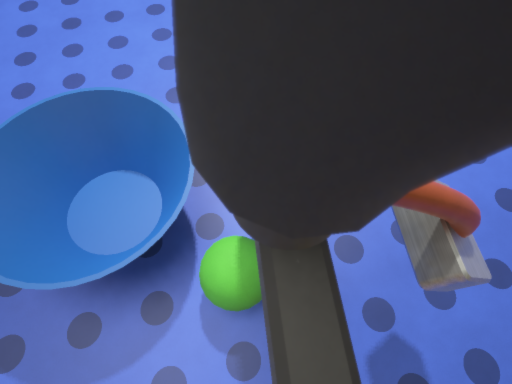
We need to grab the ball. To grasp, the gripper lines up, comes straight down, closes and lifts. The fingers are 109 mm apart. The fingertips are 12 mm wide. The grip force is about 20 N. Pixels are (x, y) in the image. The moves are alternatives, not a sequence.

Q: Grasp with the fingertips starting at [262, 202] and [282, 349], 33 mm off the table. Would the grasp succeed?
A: No.

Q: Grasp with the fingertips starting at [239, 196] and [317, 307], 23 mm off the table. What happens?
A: The fingers miss it, and close on air.

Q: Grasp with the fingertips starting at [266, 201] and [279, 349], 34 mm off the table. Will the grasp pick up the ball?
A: No.

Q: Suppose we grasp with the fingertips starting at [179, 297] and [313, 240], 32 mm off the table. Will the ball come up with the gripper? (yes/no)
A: yes
